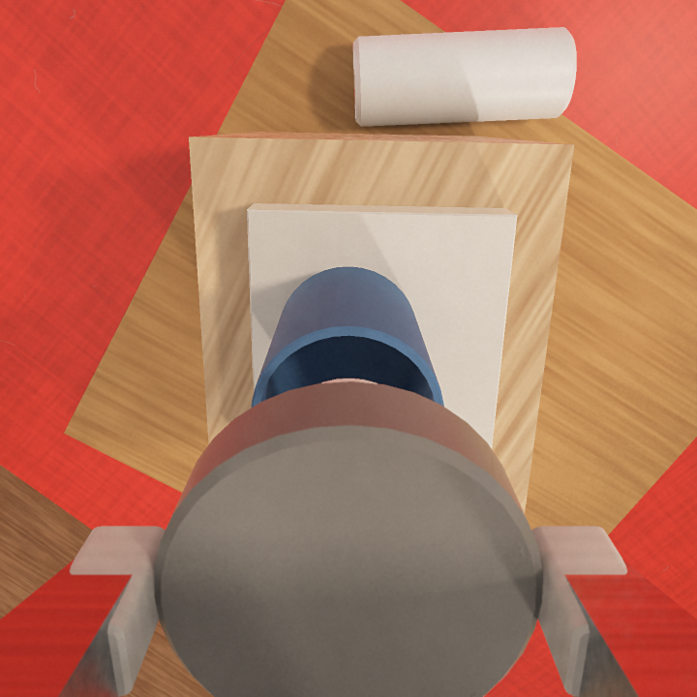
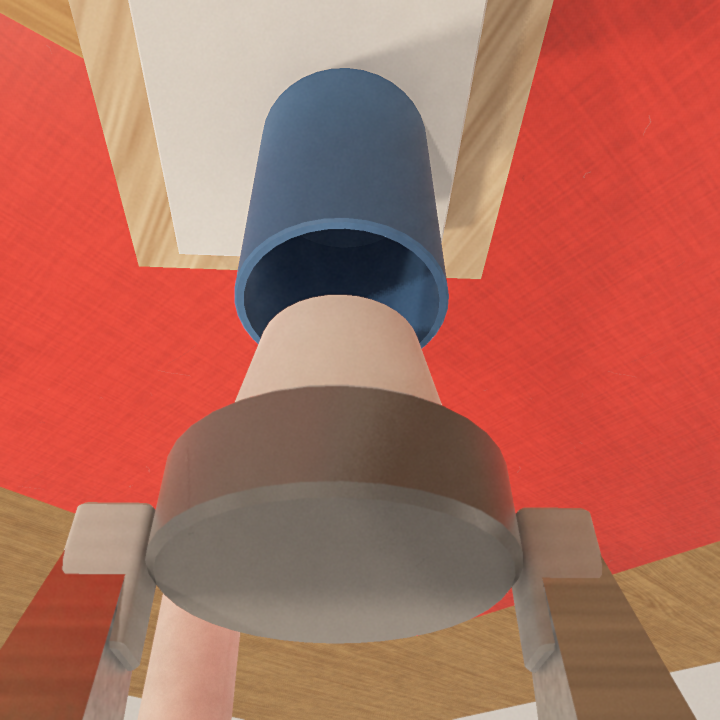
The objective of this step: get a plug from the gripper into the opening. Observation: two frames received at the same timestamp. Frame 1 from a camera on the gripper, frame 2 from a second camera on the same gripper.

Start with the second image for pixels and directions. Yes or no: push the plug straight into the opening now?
Yes. It's lined up and straight, so slide it straight in.
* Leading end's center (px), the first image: (348, 446)
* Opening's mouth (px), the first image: (347, 419)
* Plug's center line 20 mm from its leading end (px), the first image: (348, 525)
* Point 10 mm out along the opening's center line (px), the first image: (347, 448)
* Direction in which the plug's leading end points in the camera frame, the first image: [0.00, -0.34, 0.94]
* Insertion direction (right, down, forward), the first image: [0.00, -0.34, 0.94]
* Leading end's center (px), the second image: (339, 352)
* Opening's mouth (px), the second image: (341, 307)
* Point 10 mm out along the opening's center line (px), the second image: (340, 356)
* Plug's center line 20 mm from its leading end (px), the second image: (337, 474)
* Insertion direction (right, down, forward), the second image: [-0.01, -0.75, 0.66]
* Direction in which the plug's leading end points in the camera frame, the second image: [-0.01, -0.75, 0.66]
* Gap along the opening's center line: 9.2 mm
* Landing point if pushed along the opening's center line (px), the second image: (340, 307)
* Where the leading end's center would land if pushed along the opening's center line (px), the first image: (348, 419)
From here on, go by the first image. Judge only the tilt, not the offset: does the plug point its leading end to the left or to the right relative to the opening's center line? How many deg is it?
Right, 0.1°
